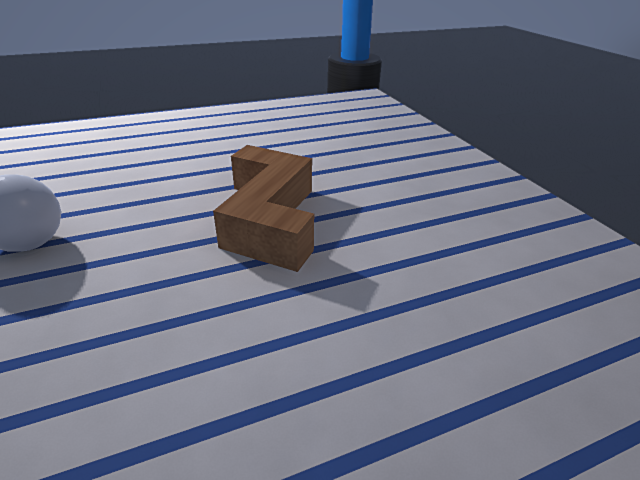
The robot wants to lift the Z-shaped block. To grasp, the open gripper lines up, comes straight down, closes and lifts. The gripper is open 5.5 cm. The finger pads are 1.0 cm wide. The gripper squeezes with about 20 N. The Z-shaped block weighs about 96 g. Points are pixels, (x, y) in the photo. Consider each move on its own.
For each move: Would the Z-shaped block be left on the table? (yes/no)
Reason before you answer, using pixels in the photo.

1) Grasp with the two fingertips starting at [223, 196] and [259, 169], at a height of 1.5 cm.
Way in: a finger hits the Z-shaped block at [254, 150].
Answer: yes

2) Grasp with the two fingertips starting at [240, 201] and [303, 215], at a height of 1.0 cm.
Way in: clear.
The fingers overlap it by 2.3 cm from their tips.
Width at the pads: 2.7 cm
Once gripped, the pads press on it head-on.
Weight: about 96 g
Center of mass: [268, 199], 0.2 cm horizontally from the middle of where it's gripped
The pads can hold that.
Answer: no

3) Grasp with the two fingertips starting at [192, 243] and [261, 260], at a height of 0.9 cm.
Way in: clear.
Between the pads: nothing. They close 0.3 cm to the side of it.
Answer: yes

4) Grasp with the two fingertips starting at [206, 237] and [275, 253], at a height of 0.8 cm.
Way in: a finger hits the Z-shaped block at [272, 227].
Answer: yes

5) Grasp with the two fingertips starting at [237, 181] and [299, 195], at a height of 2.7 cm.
Way in: clear.
The fingers overlap it by 0.5 cm from their tips.
Width at the pads: 2.6 cm
Once gripped, the pads press on it head-on.
Weight: about 96 g
Center of mass: [268, 199], 0.1 cm horizontally from the middle of where it's gripped
The pads can hold that.
Answer: no

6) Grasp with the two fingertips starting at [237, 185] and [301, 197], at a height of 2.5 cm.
Way in: clear.
The fingers overlap it by 0.8 cm from their tips.
Width at the pads: 2.7 cm
Once gripped, the pads press on it head-on.
Weight: about 96 g
Center of mass: [268, 199], 0.1 cm horizontally from the middle of where it's gripped
The pads can hold that.
Answer: no
